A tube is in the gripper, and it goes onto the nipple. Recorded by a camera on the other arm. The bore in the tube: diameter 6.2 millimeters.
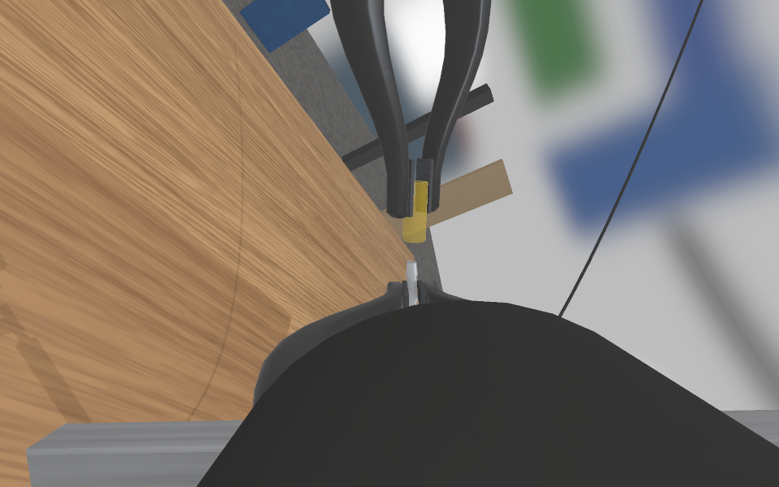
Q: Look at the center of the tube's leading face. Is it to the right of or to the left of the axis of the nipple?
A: right
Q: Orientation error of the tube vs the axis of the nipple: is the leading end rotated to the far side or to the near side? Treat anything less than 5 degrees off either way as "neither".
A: neither
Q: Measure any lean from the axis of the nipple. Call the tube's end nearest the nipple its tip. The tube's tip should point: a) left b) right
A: b
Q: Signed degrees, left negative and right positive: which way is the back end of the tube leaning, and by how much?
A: +2°
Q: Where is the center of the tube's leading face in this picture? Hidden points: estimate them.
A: (413, 240)
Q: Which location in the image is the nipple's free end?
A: (411, 262)
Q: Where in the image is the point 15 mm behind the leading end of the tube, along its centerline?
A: (414, 207)
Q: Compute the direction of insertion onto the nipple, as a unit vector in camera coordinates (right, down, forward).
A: [0.03, 0.96, 0.26]
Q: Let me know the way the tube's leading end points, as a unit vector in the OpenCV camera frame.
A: [-0.02, 0.96, 0.28]
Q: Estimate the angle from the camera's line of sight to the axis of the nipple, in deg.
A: 71 degrees
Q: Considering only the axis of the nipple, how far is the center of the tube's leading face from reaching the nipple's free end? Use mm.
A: 11 mm
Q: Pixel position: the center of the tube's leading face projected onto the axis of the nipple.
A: (411, 239)
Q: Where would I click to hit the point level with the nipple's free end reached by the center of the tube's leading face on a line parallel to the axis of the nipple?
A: (414, 262)
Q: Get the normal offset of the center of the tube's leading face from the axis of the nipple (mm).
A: 1 mm
